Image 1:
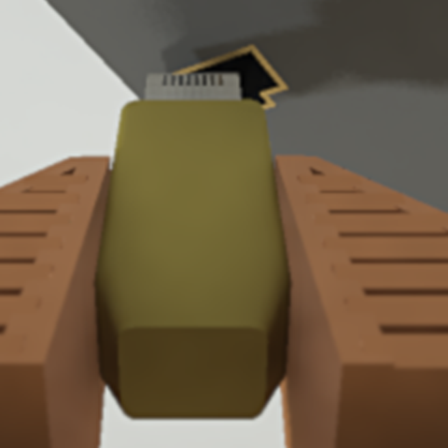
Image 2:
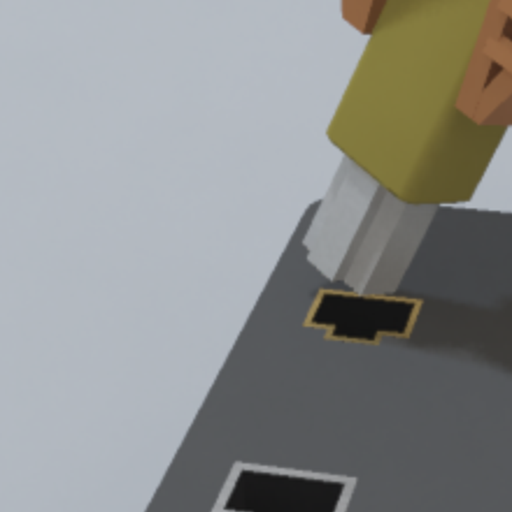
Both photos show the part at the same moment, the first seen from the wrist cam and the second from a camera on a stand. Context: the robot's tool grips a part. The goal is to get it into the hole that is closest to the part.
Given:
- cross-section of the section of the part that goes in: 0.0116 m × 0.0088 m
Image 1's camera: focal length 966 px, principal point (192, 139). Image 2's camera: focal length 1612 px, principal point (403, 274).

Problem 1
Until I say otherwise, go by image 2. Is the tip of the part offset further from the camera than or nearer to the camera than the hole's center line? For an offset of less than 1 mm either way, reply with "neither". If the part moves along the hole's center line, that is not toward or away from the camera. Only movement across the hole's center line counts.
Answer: further
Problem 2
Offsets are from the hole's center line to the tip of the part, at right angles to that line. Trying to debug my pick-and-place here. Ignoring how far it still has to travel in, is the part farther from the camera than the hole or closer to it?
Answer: Farther
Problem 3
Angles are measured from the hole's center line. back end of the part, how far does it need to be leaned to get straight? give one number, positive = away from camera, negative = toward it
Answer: -6°
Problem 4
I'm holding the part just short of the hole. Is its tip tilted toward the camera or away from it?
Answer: Toward the camera.
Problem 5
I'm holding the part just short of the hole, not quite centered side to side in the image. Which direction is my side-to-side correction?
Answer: Rightward.
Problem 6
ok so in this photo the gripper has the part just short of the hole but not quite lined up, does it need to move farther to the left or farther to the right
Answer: farther to the right
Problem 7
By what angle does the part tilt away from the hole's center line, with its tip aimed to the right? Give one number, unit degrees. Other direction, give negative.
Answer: -26
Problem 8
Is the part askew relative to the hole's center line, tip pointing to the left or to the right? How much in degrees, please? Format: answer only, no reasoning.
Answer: left, 26°
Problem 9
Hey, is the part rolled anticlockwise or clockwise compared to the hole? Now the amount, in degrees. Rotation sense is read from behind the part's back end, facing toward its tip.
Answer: clockwise, 33°
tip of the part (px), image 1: (192, 96)
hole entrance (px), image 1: (228, 81)
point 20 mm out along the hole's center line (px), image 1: (195, 199)
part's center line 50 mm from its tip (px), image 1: (192, 344)
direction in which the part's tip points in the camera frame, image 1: [0.00, -0.46, 0.89]
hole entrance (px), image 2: (363, 313)
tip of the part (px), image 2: (347, 269)
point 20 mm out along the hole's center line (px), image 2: (358, 175)
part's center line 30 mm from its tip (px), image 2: (448, 64)
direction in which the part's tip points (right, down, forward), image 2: [-0.41, 0.82, 0.40]
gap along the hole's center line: 4.5 mm
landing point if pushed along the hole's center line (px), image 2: (349, 298)
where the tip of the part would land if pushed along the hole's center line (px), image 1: (200, 72)
